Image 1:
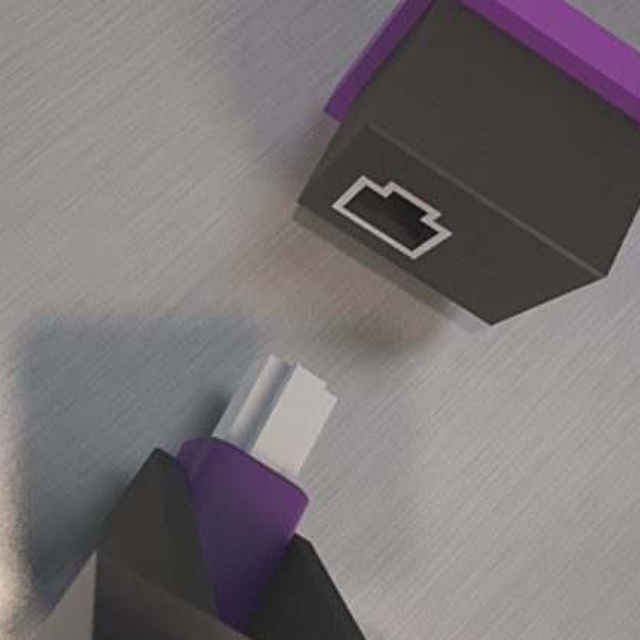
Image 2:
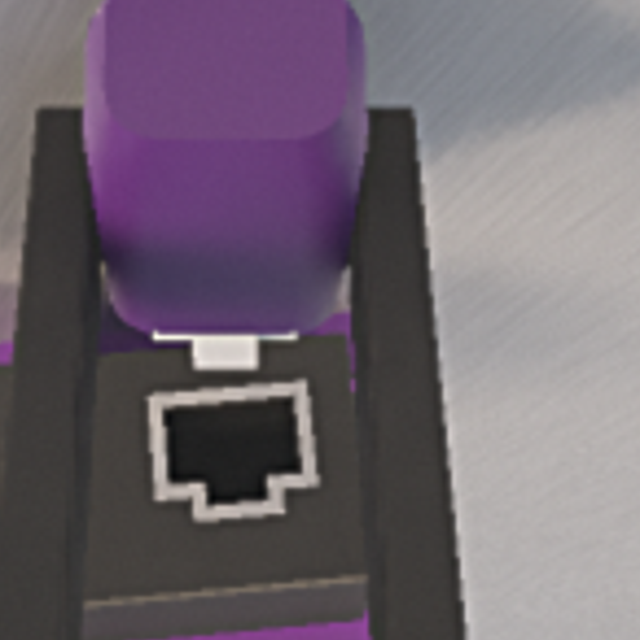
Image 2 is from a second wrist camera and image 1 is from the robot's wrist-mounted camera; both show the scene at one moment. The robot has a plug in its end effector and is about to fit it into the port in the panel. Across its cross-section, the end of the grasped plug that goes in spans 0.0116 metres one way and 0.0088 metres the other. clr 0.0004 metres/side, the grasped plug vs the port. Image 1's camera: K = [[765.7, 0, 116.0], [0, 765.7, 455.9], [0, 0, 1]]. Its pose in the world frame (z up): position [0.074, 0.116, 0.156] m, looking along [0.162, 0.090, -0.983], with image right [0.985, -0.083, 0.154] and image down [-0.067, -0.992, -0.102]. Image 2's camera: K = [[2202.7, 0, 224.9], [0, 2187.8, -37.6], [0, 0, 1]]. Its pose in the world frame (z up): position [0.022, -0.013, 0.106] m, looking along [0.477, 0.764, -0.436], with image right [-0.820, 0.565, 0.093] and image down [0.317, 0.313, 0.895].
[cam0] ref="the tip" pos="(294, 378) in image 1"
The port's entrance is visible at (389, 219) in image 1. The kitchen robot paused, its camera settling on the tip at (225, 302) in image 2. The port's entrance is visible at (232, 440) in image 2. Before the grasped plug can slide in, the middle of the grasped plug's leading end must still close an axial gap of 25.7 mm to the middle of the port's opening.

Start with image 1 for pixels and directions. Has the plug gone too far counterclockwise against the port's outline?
No
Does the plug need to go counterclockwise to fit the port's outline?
Yes
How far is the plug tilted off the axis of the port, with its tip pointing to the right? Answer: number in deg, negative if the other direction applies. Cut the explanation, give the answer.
0
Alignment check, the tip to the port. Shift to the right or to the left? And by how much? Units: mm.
1.1 mm right
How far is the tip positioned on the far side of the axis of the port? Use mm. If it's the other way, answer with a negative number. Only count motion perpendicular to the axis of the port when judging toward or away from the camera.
5.1
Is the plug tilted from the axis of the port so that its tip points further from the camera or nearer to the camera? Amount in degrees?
0 degrees
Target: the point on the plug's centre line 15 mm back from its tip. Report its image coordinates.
(246, 468)
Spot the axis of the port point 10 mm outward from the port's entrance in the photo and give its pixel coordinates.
(359, 276)
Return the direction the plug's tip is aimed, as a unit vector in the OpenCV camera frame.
[0.49, -0.86, 0.17]
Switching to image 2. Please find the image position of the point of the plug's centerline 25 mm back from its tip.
(225, 201)
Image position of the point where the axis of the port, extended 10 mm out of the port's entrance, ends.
(232, 412)
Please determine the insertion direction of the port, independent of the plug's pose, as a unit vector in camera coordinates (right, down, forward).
[0.00, 0.44, 0.90]
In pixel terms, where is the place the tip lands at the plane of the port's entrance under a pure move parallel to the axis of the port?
(225, 384)
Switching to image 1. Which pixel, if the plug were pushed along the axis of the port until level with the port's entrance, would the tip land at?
(372, 234)
